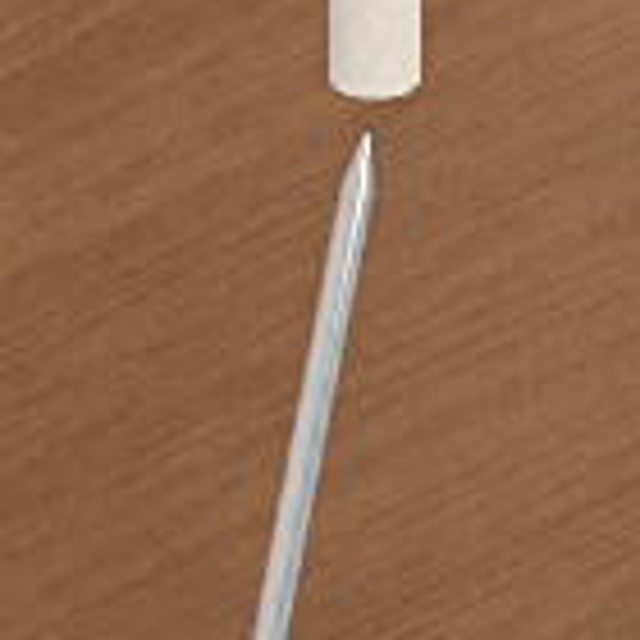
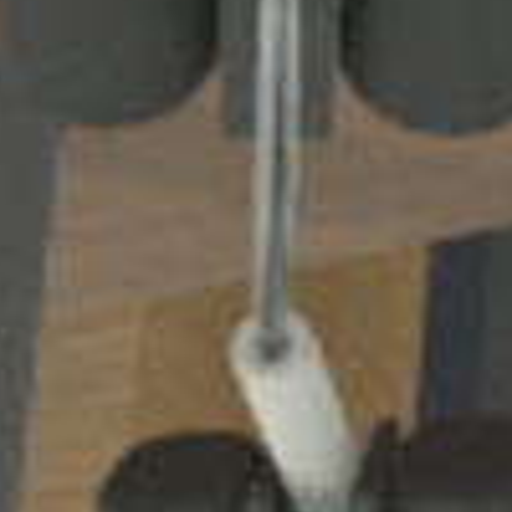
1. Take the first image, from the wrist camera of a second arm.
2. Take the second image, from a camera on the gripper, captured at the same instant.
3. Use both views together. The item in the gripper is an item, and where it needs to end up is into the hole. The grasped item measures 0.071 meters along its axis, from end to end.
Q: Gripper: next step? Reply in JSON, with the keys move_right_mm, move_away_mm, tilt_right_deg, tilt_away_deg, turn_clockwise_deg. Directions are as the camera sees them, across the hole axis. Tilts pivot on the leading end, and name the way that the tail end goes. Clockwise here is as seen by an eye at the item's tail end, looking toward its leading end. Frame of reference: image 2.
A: {"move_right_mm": -0.1, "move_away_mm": 0.8, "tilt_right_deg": -10, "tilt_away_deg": 4, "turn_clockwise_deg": 0}
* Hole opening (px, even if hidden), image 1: [375, 86]
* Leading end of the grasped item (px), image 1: [367, 132]
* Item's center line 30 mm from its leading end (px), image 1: [279, 584]
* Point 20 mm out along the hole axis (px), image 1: [375, 401]
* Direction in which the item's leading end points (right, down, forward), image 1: [0.18, -0.93, -0.32]
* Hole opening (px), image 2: [271, 345]
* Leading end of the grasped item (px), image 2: [271, 337]
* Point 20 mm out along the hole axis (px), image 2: [212, 198]
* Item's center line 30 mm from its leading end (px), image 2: [277, 98]
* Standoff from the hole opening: 2.6 mm
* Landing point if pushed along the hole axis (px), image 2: [278, 355]
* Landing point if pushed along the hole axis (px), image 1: [367, 90]
